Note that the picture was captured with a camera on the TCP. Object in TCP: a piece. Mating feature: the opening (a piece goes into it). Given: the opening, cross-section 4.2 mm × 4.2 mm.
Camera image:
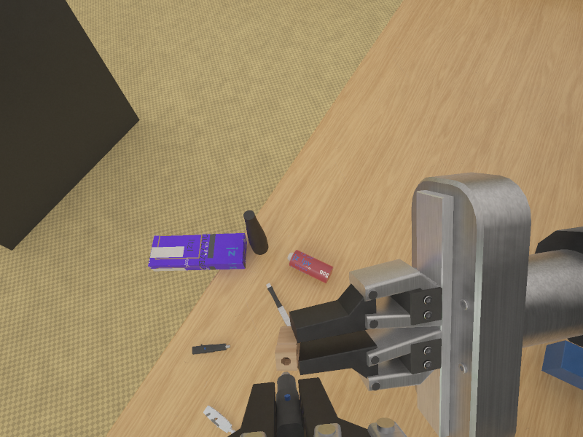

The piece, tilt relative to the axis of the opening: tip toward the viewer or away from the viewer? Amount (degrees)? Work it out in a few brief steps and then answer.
Tip at (285, 375)
30 mm back along its center line: (288, 414)
If it were straight, that would be at (276, 434)
The difference has a component of 19.1 px toward the viewer
At about 2.42 px/mm, that's 19.1 / 2.42 = 7.9 mm
Its rear end leans asin(7.9 / 30) = 15° that way, so its tip points away from the viewer
Final answer: Away, 15°

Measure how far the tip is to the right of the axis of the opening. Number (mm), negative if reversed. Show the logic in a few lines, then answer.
Tip at (285, 375), opening at (286, 361)
Gap along the axis ≈ 11.3 mm
Pushed straight in, it lands at (288, 359)
Its miss has a component of 1.9 px to the right
Scale that way ≈ 2.18 px/mm
Offset = 1.9 / 2.18 = 0.9 mm
Final answer: 0.9

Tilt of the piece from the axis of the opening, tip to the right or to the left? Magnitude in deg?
Left, 6°

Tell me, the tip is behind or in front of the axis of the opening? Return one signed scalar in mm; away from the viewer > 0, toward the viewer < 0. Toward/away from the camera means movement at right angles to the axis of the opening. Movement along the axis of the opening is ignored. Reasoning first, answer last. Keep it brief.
Tip at (285, 375), opening at (286, 361)
Gap along the axis ≈ 11.3 mm
Pushed straight in, it lands at (288, 359)
Its miss has a component of 2.6 px toward the viewer
Scale that way ≈ 1.9 px/mm
Offset = 2.6 / 1.9 = 1.4 mm
Final answer: -1.4
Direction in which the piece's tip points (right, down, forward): [-0.05, 0.01, 1.00]
